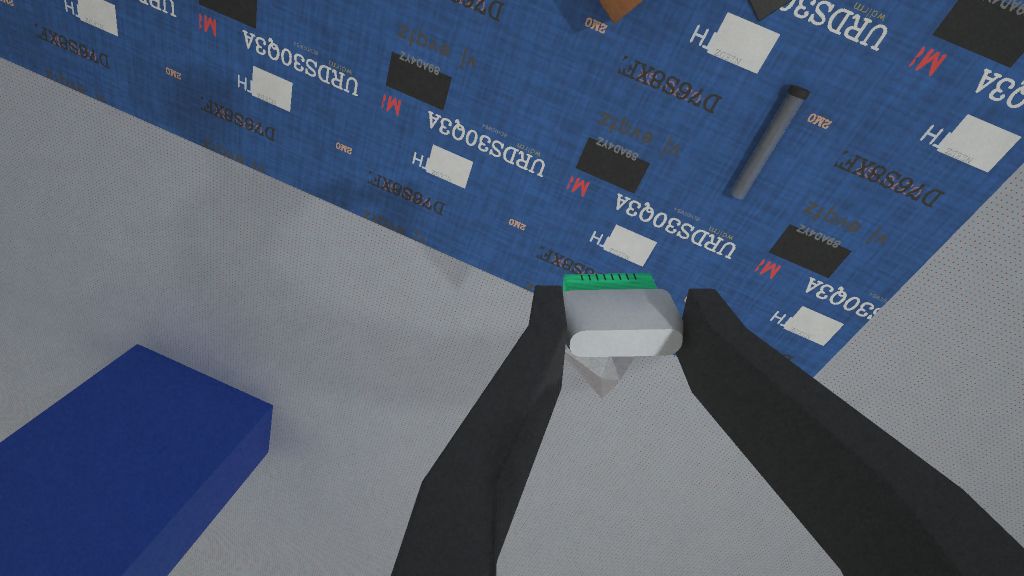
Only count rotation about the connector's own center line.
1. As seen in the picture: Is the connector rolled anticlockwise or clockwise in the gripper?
anticlockwise
